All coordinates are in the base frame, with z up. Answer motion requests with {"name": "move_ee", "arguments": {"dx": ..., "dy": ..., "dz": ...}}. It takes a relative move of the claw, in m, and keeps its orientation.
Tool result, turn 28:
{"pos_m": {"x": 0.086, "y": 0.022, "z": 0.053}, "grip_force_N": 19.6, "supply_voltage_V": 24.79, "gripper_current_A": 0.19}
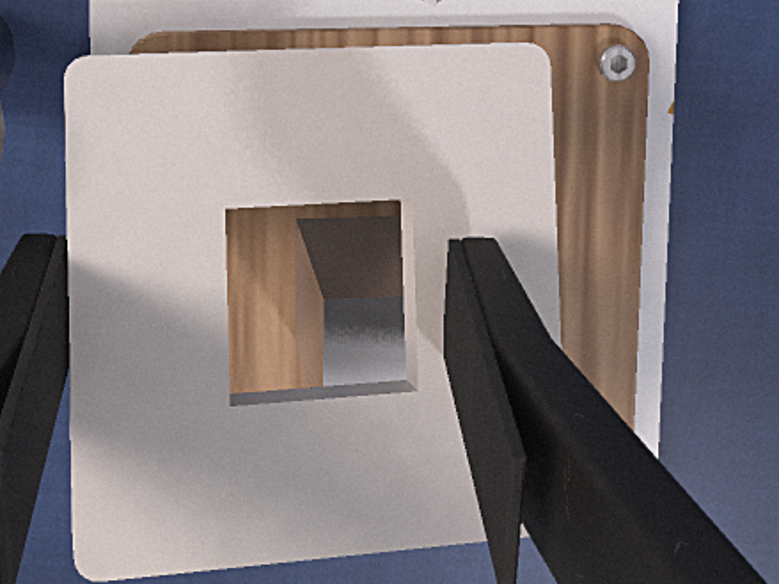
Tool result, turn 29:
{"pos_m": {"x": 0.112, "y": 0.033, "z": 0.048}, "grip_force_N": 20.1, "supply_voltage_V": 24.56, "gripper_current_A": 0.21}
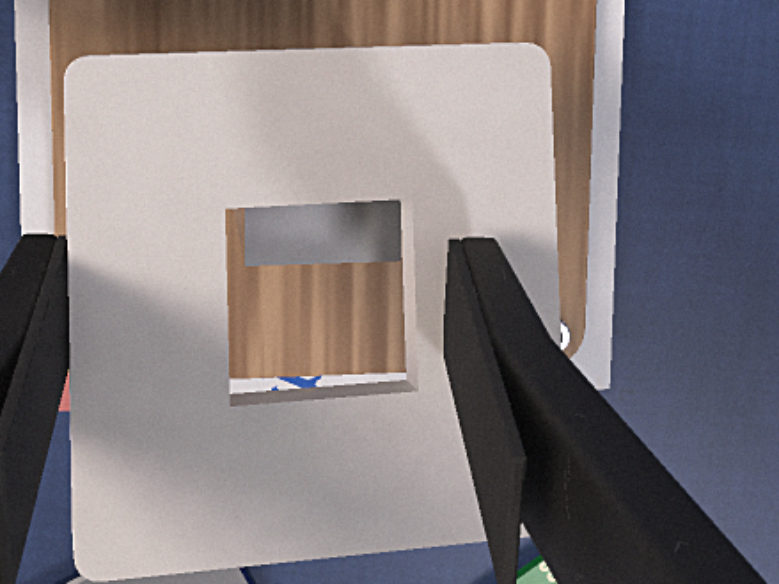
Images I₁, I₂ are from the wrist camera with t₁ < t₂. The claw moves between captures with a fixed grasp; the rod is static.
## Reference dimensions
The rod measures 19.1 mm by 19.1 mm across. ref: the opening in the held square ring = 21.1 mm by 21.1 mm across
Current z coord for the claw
0.048 m

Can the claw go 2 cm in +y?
{"name": "move_ee", "arguments": {"dx": 0.000, "dy": 0.020, "dz": 0.000}}
